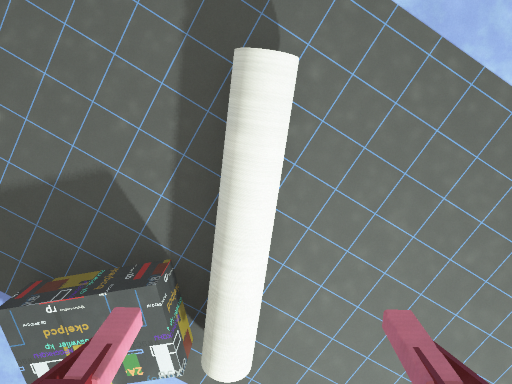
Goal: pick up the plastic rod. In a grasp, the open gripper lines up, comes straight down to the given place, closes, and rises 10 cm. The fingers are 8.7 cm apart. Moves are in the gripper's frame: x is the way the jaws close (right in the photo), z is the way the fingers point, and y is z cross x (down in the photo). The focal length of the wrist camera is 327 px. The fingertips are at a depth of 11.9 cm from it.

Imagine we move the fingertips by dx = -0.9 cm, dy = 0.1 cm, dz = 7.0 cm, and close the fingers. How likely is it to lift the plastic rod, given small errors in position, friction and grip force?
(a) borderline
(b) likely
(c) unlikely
c

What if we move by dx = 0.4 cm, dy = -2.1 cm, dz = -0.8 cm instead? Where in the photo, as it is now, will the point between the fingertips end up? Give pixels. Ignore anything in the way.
[274, 277]

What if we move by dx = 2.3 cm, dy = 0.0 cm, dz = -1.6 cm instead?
[334, 350]
